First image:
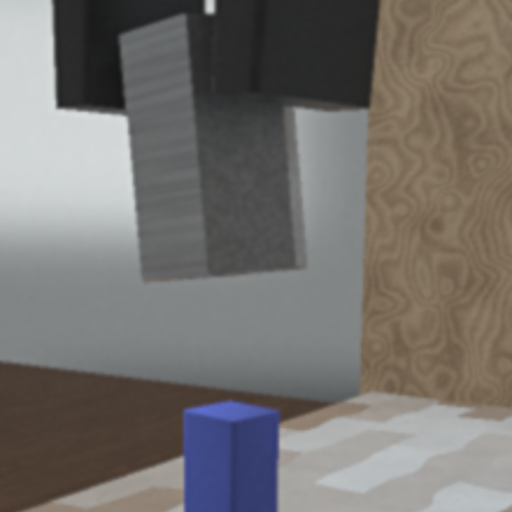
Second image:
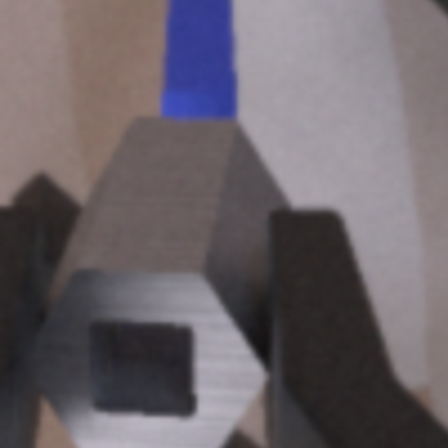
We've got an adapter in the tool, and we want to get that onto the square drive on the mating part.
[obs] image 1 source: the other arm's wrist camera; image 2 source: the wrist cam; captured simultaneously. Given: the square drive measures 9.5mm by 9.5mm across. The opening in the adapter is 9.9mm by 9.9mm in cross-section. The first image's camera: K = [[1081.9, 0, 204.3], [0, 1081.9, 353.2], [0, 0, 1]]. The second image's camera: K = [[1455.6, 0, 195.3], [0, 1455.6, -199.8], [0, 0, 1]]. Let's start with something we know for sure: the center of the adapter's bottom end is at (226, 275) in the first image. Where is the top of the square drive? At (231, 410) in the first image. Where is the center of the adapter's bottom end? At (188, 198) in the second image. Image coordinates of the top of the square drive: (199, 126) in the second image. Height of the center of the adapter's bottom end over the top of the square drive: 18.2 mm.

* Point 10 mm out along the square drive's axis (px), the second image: (199, 164)
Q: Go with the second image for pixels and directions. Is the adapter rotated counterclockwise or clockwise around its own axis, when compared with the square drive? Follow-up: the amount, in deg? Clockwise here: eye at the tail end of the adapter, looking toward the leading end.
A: Counterclockwise, 2°
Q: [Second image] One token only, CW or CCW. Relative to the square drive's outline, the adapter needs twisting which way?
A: CW
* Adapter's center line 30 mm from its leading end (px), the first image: (207, 47)
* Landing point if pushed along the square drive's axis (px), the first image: (225, 409)
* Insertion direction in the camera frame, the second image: [0.00, -0.23, 0.97]
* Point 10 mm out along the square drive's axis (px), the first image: (232, 337)
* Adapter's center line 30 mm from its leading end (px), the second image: (145, 357)
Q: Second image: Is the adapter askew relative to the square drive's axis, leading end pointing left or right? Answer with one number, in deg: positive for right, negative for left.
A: 7
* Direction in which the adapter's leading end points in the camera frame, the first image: [0.09, 0.99, 0.06]
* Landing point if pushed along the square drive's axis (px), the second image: (189, 126)
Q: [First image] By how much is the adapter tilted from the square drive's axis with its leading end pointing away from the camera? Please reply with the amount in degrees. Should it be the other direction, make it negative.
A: -5
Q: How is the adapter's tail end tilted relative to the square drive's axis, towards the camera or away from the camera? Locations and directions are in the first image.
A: Away
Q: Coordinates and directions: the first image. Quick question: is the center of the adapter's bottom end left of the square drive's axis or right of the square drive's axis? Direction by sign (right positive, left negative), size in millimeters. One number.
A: -1
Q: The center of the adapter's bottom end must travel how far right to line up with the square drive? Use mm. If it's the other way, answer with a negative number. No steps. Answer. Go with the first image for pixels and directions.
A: 1
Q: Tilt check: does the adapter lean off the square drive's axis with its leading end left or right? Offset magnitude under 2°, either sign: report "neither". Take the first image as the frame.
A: Right
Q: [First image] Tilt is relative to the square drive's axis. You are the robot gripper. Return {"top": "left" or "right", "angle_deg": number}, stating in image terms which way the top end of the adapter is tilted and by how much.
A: {"top": "left", "angle_deg": 6}
